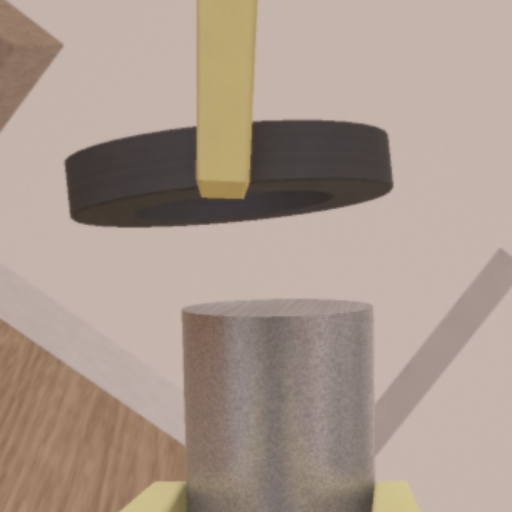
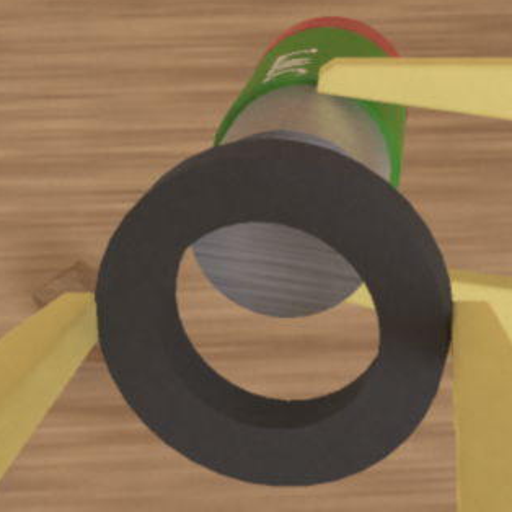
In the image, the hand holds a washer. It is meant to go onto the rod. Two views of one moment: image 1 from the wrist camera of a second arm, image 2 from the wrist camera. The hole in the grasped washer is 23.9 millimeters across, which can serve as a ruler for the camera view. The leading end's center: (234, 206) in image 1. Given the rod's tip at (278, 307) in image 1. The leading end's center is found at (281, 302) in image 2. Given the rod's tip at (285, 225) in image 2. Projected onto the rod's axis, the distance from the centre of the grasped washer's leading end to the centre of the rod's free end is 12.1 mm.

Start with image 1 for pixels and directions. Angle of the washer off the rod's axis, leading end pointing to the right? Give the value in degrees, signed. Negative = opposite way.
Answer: 5

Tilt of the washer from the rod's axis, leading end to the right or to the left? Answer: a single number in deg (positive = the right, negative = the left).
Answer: 5

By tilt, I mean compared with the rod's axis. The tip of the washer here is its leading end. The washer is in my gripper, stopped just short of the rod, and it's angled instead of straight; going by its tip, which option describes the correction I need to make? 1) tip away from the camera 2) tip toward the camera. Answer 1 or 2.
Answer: 1

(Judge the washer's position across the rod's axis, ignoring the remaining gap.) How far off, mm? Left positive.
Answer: 4.9 mm

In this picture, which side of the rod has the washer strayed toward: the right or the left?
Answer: It has strayed toward the left.

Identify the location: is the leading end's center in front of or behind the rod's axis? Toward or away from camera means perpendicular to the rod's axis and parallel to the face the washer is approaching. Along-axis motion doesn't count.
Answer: In front
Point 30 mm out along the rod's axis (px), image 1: (273, 52)
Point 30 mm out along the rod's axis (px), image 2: (252, 319)
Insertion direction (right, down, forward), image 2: [0.04, -0.21, 0.98]
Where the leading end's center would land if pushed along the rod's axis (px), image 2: (292, 265)
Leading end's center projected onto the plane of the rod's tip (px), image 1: (236, 308)
